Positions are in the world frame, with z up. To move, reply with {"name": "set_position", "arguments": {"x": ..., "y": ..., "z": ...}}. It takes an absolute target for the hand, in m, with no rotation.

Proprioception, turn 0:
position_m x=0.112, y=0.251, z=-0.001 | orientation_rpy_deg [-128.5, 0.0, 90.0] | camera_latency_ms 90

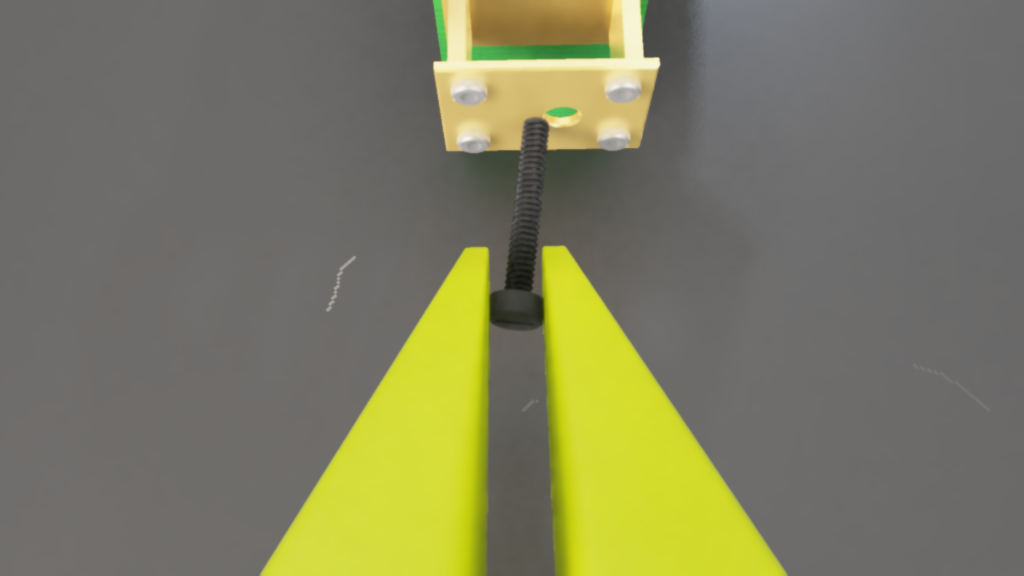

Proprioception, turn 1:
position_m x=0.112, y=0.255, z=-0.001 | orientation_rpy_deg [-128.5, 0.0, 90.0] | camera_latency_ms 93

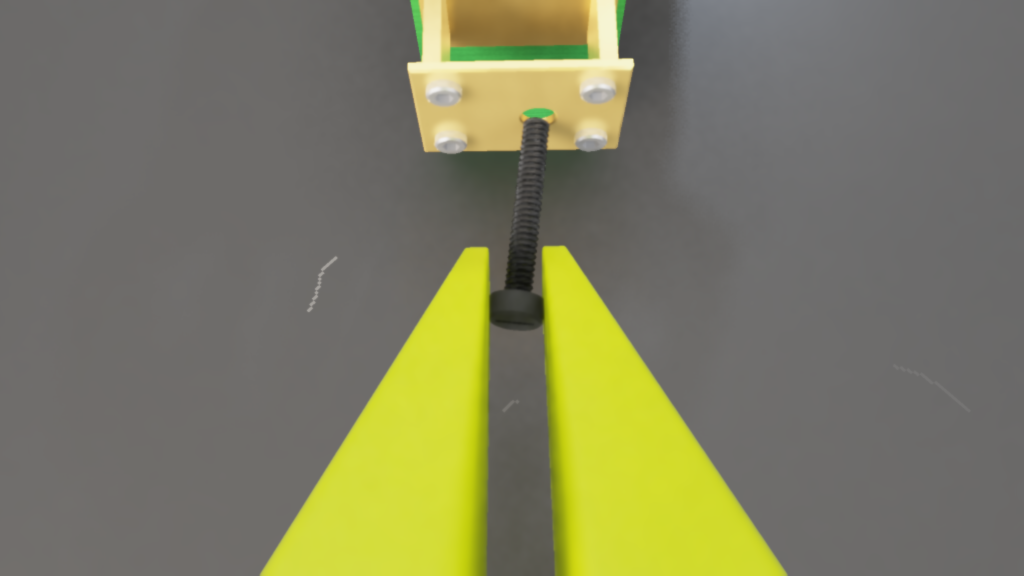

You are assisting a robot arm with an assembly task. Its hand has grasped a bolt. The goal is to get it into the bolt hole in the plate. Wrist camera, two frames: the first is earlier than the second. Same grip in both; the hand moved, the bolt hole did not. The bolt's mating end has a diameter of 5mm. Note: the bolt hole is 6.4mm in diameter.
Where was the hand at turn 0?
x=0.112, y=0.251, z=-0.001
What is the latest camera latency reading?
93 ms
